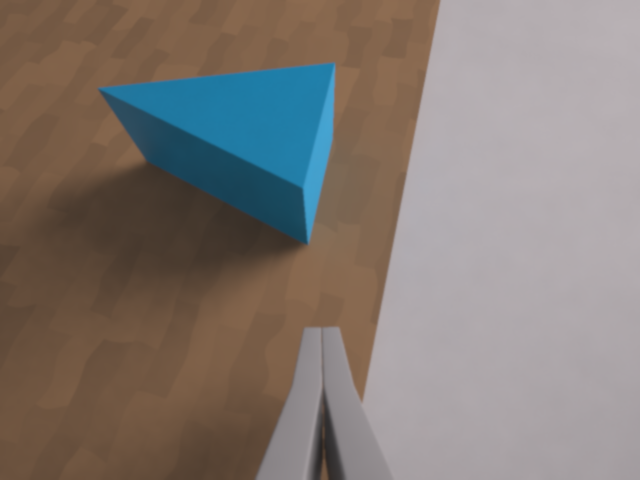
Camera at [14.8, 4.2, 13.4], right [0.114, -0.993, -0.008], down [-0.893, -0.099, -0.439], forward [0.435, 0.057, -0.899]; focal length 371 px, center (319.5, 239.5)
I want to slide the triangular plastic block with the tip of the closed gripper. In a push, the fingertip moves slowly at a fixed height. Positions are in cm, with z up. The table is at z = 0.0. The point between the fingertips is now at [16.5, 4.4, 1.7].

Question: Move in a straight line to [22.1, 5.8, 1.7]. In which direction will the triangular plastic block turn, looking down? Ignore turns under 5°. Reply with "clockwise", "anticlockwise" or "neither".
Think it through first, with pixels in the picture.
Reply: The push goes from [321, 359] to [301, 198].
In the picture, it goes mostly up.
The center of mass is at [253, 148]. Projected to the push's height, it's at [254, 154].
The push's line passes right of the center of mass.
Pushing up, right of the center of mass, turns it counterclockwise.
Answer: anticlockwise
